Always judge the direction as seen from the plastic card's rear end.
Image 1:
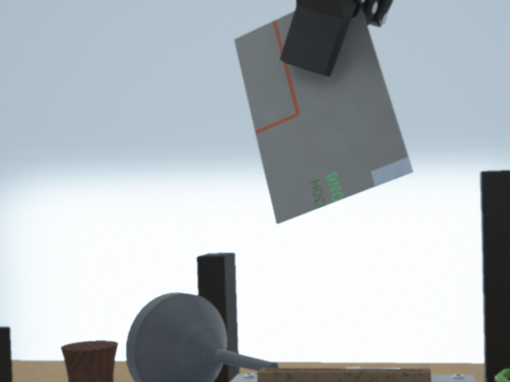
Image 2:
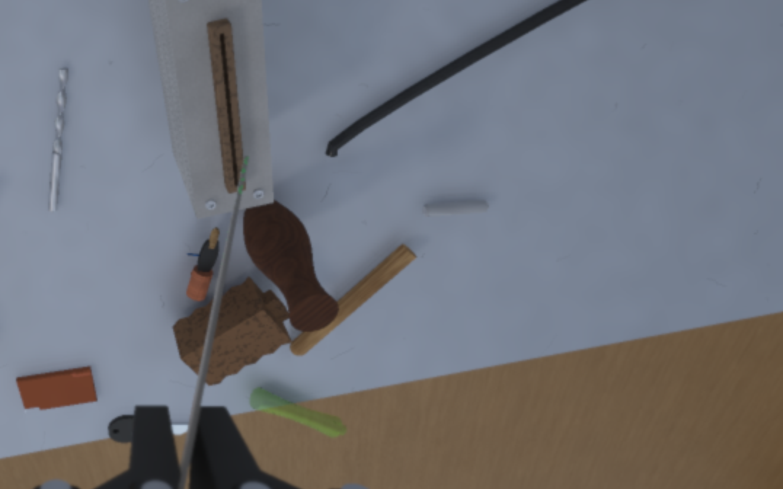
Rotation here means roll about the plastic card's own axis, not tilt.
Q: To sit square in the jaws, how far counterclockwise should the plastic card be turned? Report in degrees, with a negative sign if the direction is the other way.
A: -2
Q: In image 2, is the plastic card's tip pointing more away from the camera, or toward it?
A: away
